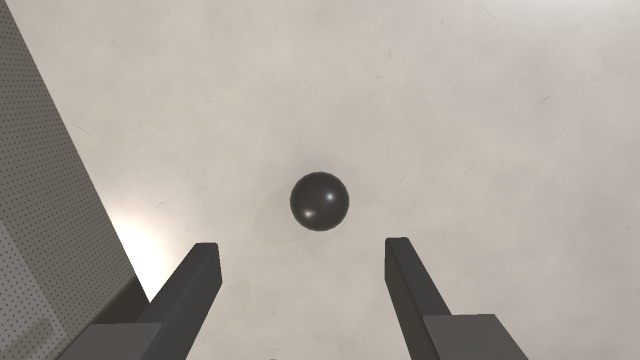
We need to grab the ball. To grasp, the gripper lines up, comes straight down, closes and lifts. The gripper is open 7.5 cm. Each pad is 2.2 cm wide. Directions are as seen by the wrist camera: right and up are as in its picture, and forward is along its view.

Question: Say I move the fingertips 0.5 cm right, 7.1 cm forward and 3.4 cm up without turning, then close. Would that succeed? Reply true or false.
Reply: true
